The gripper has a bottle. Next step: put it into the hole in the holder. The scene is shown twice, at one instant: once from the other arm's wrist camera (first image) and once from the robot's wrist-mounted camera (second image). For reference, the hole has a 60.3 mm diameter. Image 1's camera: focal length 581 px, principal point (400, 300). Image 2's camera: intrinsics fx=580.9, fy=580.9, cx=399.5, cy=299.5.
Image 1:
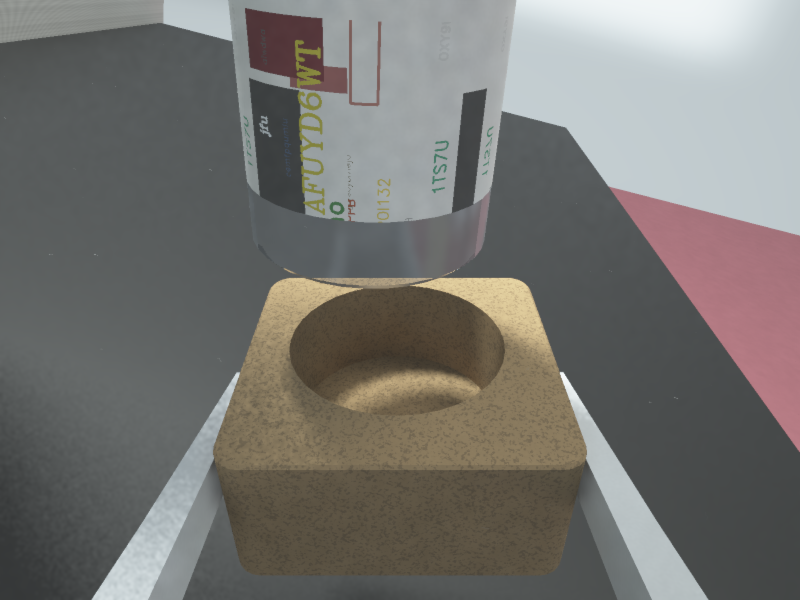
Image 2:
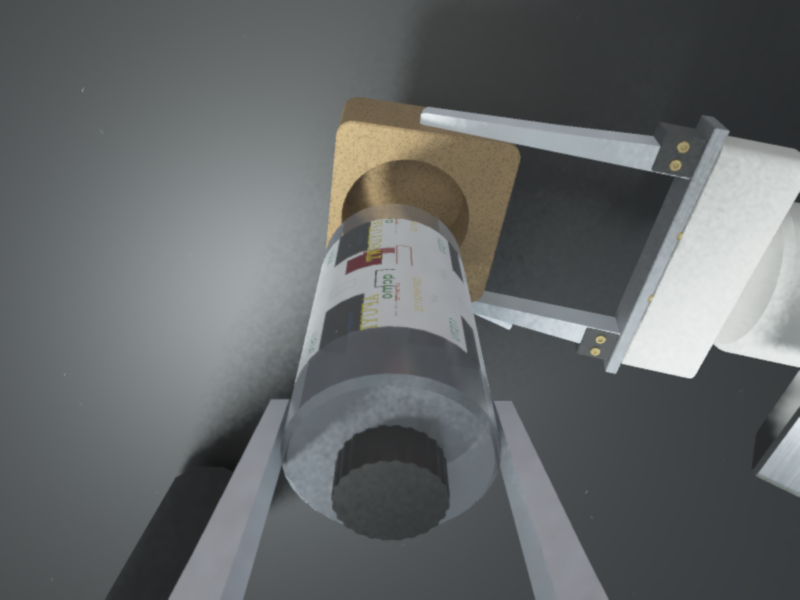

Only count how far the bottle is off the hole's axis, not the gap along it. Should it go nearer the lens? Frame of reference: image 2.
Yes

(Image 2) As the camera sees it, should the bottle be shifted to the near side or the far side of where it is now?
the near side

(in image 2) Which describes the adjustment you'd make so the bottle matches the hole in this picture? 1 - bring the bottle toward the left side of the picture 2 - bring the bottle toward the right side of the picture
2

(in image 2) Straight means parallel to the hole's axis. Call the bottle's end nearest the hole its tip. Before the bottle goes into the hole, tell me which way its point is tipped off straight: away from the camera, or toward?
Away
